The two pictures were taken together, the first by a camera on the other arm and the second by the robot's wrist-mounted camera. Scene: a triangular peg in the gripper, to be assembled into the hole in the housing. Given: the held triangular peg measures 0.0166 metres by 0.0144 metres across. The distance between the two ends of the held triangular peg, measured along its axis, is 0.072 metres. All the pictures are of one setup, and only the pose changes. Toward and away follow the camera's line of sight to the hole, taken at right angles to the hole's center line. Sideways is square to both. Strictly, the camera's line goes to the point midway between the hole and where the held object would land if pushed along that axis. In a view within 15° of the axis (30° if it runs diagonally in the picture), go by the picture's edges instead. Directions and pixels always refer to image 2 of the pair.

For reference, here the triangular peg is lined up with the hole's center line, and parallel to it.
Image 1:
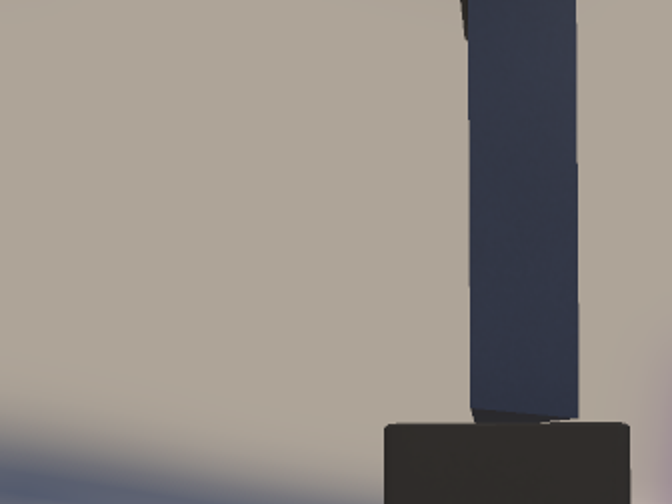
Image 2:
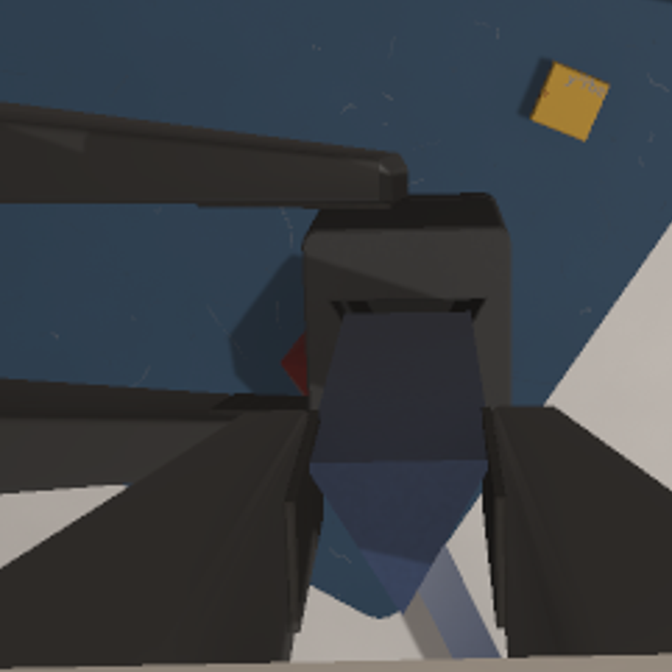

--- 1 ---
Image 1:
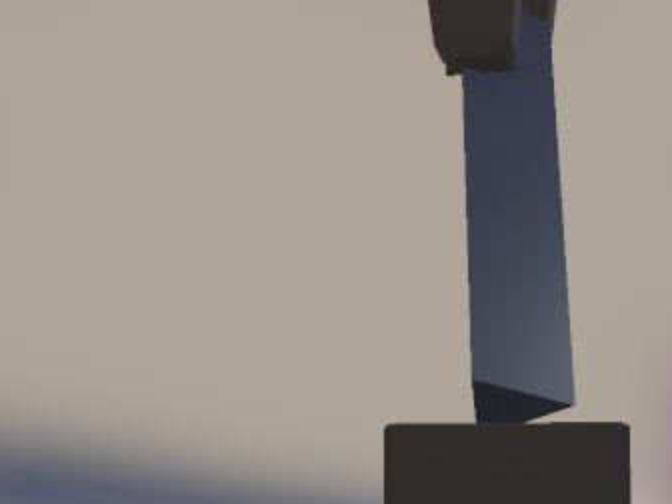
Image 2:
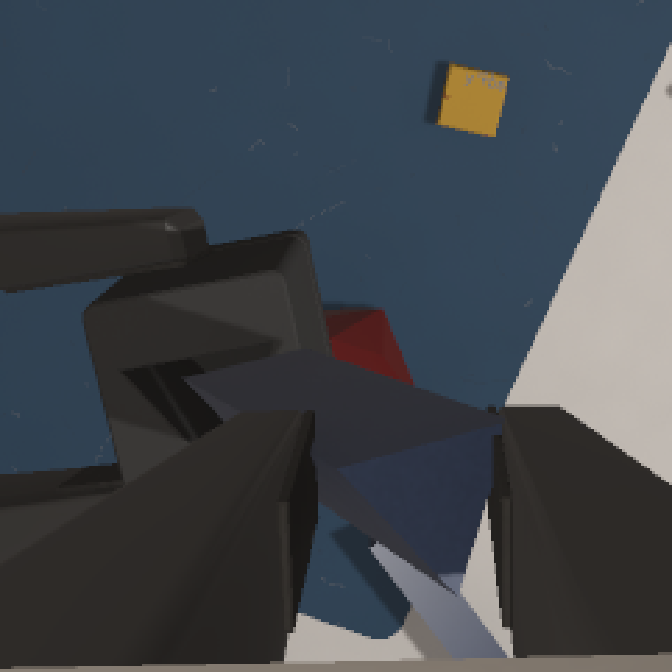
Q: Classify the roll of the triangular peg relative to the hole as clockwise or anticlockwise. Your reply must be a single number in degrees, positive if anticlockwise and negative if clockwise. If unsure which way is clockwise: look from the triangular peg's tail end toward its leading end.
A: 0
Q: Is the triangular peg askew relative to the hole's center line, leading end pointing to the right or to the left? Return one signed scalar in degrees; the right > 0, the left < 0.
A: -14
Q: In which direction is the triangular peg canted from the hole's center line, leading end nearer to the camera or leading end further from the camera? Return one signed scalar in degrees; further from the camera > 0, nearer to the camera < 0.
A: +15
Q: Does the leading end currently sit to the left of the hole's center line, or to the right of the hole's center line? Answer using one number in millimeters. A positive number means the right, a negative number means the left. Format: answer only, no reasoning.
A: +5
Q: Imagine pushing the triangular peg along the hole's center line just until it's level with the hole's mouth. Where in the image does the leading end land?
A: (257, 388)
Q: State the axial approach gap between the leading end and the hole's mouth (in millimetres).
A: 5
